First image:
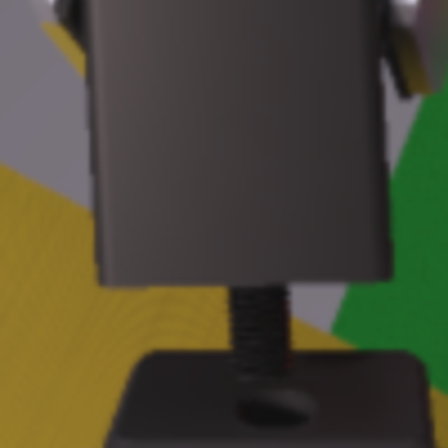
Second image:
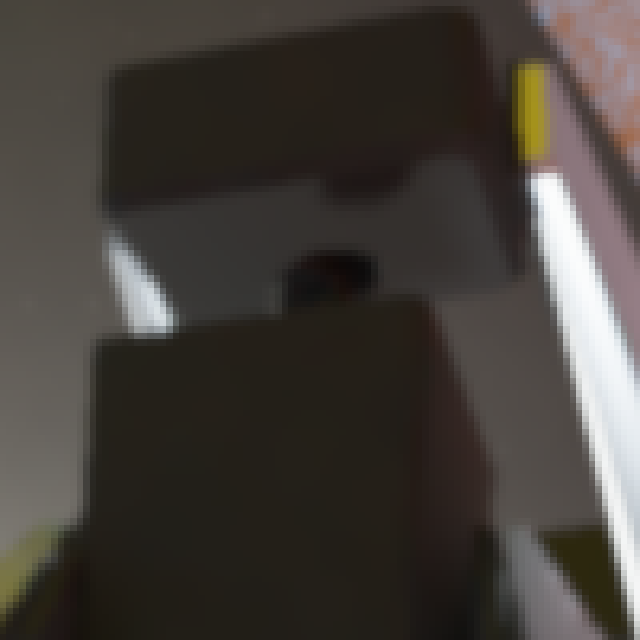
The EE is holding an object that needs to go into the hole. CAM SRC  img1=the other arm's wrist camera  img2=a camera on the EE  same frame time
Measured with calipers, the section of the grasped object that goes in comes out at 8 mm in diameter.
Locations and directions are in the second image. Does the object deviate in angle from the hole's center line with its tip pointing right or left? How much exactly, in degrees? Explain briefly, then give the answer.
Tip at (310,286)
30 mm back along its center line: (297,541)
If it were straight, that would be at (313,555)
The difference has a component of 15.3 px left
At about 10.82 px/mm, that's 15.3 / 10.82 = 1.4 mm
Its tail end leans asin(1.4 / 30) = 3° that way, so its tip points right
Answer: 3° right

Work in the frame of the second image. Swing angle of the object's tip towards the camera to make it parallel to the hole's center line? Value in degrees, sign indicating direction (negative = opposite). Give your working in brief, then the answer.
If it were straight, the object would be seen about 57° from end-on
It's seen about 51° from end-on
Its tail end leans 57 - 51 = 6° towards the camera, so its tip points away from the camera
Answer: 6

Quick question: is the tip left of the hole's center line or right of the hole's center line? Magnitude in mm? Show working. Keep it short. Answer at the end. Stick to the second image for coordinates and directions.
Tip at (310,286), hole at (336,276)
Gap along the axis ≈ 3.2 mm
Pushed straight in, it lands at (310,260)
Its miss has a component of 26.1 px left
Scale that way ≈ 9.71 px/mm
Offset = 26.1 / 9.71 = 2.7 mm
Answer: 2.7 mm left

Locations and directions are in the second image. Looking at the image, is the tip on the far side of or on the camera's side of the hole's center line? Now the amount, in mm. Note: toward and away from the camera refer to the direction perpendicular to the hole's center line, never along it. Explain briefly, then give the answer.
The second image: tip at (310,286), hole at (336,276)
The first image: tip at (262,372), hole at (276,408)
Let g be the gap along the axis, d the offset away from the second image's camera, and s the offset to the right in the second image
s ≈ -2.7 mm
In the second image it looks 1.0 mm out along the axis: 0.83 g + 0.56 d = 1.0
In the first image it looks 4.5 mm out along the axis: 0.88 g - 0.45 d - 0.16 s = 4.5
Solving: g = 3.1 mm, d = -2.9 mm
Answer: 2.9 mm to the camera's side

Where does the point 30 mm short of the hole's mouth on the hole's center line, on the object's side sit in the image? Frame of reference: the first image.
(267,168)

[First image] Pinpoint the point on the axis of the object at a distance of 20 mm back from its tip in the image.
(253,211)

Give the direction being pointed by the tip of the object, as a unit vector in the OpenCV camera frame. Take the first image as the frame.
[0.02, 0.92, 0.38]

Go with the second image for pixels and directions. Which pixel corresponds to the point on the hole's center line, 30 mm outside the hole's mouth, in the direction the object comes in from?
(341,537)

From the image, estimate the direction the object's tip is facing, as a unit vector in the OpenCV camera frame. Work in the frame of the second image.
[0.00, -0.83, 0.55]

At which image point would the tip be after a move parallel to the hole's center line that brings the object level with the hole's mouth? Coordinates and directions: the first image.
(263,394)
